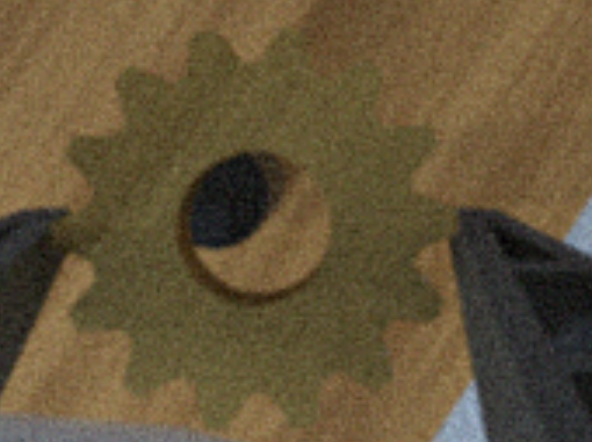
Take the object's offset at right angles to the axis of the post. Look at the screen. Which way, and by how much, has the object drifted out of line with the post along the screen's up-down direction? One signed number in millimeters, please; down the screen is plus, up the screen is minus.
+2.2 mm

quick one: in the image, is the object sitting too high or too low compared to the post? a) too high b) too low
b

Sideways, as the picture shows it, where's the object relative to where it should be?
Too far right
